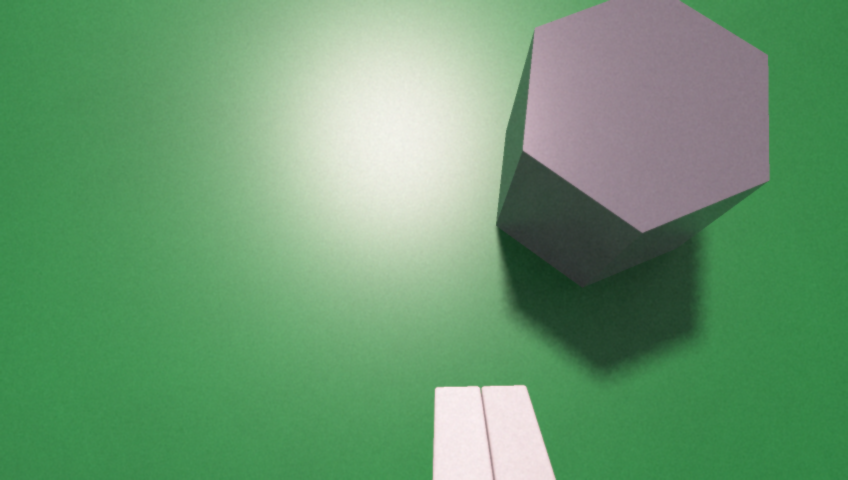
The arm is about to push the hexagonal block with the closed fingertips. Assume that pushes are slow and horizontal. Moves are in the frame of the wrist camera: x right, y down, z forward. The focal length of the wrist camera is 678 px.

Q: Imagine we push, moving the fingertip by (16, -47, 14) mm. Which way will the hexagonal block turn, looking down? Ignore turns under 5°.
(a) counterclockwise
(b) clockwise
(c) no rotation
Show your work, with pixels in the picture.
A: The push goes from (479, 437) to (558, 170).
In the picture, it goes mostly up.
The center of mass is at (614, 151). Projected to the push's height, it's at (630, 127).
The push's line passes left of the center of mass.
Pushing up, left of the center of mass, turns it clockwise.
Answer: b

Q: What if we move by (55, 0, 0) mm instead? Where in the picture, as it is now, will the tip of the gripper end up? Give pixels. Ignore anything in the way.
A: (799, 437)

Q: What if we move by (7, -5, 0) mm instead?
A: (519, 405)

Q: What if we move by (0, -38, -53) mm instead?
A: (525, 196)

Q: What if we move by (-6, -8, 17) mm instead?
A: (440, 369)
